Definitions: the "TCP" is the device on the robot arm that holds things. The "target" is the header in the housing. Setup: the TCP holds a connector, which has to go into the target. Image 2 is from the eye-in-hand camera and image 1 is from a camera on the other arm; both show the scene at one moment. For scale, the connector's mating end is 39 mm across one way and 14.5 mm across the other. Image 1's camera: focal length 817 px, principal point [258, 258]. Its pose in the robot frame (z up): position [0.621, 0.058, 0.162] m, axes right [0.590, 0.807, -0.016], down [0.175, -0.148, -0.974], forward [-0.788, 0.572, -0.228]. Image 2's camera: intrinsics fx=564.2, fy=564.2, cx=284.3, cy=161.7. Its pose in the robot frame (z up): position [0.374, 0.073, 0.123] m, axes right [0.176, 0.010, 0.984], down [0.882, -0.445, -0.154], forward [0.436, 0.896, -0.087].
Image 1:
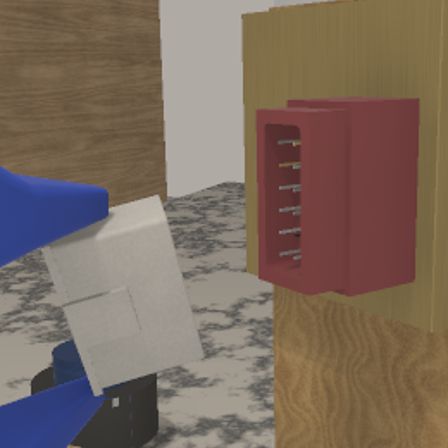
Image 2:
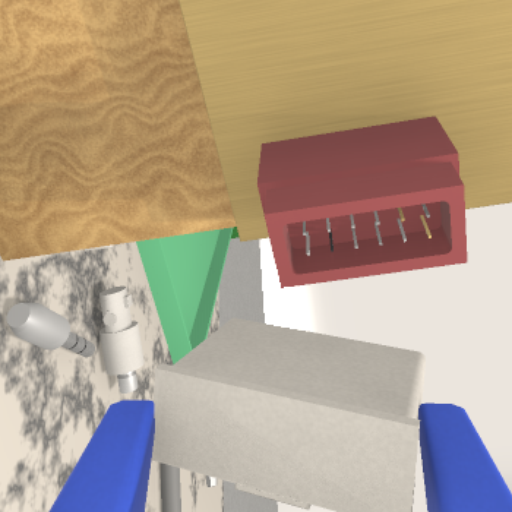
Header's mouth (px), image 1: [282, 201]
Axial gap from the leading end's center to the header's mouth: 34.0 mm
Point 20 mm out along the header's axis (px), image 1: [218, 209]
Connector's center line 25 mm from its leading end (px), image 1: [78, 307]
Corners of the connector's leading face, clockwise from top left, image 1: [158, 192], [166, 216], [205, 359], [195, 329]
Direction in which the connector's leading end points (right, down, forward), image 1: [0.95, -0.27, 0.12]
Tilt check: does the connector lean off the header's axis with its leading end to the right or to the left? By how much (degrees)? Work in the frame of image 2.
Right, 14 degrees
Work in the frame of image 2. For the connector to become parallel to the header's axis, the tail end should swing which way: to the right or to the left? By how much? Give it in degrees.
Right, 14 degrees
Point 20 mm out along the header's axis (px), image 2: [379, 293]
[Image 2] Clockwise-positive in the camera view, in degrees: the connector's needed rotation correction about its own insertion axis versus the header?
-10°
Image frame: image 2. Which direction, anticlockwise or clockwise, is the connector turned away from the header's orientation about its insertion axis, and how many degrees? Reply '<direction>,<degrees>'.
clockwise,10
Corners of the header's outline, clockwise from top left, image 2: [281, 224], [449, 200], [452, 253], [292, 275]
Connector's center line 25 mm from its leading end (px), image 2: [279, 435]
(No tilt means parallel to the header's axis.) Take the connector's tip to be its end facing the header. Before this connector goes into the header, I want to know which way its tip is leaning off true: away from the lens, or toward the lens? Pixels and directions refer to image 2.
Away from the lens
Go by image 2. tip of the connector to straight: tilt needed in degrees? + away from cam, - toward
-26°
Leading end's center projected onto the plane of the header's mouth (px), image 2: [313, 263]
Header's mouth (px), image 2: [367, 239]
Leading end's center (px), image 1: [182, 277]
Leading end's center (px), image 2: [320, 369]
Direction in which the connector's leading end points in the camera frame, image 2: [0.30, -0.05, 0.95]
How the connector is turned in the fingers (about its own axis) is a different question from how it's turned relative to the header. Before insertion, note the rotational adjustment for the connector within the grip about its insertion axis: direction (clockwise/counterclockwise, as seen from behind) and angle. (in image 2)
Counterclockwise, 4°
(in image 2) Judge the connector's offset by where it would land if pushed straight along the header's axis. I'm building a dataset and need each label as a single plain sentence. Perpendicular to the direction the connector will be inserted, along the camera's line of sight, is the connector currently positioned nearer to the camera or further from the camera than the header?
It is positioned further from the camera.
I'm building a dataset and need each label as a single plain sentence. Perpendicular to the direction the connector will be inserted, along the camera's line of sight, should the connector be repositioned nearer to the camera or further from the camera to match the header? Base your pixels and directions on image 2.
It should be repositioned nearer to the camera.
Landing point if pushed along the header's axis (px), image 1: [294, 256]
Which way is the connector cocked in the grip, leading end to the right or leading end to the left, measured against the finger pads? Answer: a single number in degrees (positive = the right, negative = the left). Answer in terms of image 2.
17
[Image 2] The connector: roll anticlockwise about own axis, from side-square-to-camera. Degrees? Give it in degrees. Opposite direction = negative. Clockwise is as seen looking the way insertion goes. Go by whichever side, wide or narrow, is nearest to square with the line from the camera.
26
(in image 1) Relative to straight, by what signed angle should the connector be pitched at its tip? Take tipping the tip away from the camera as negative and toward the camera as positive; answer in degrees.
-28°
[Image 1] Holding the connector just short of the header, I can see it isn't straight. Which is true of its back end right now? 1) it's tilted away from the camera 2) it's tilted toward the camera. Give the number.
1
